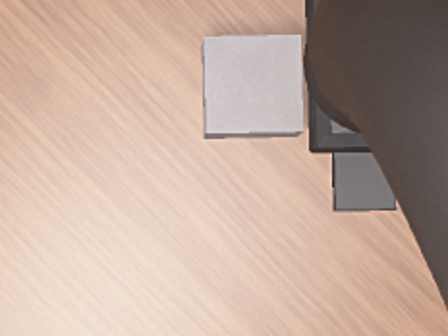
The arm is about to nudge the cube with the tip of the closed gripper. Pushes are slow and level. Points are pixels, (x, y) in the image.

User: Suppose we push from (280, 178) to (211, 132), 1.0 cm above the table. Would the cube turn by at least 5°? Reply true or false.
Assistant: true

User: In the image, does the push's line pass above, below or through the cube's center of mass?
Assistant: Below it
